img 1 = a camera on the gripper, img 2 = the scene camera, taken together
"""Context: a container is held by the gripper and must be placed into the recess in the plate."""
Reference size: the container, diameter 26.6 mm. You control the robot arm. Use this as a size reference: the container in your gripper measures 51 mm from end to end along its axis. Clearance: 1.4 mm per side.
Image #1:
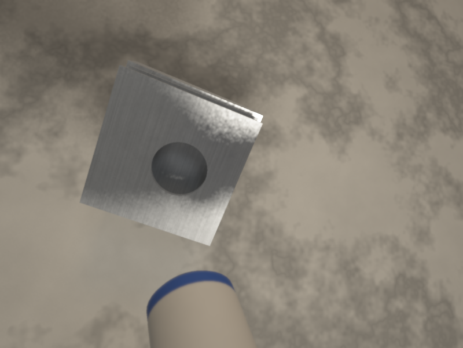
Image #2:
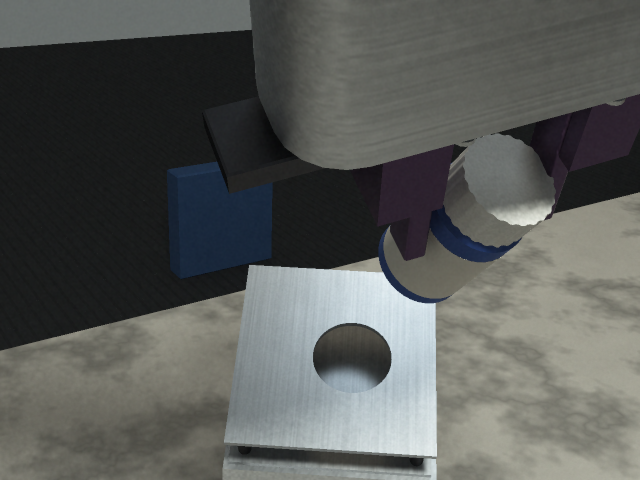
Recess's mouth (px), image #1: [179, 169]
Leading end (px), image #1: [190, 296]
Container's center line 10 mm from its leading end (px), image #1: [197, 325]
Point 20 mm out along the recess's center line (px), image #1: [174, 182]
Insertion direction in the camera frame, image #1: [-0.05, -0.30, 0.95]
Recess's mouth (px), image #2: [352, 356]
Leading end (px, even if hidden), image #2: [417, 263]
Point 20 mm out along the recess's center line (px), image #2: [353, 329]
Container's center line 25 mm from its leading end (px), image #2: [458, 225]
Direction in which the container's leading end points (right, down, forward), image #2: [-0.34, 0.42, 0.84]
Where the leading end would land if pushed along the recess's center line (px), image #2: [397, 386]
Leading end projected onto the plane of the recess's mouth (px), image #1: [202, 198]

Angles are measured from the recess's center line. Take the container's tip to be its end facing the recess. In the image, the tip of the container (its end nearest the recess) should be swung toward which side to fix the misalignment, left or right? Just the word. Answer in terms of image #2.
right

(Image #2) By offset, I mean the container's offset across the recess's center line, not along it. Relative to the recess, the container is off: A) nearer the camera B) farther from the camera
A

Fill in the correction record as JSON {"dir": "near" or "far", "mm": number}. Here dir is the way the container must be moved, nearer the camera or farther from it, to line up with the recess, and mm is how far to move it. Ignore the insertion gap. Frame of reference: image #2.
{"dir": "far", "mm": 9.8}

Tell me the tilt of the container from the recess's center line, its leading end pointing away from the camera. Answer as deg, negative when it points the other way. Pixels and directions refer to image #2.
7

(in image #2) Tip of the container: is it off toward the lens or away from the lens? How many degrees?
Away from the lens, 7°

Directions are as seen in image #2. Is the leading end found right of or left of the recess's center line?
Right
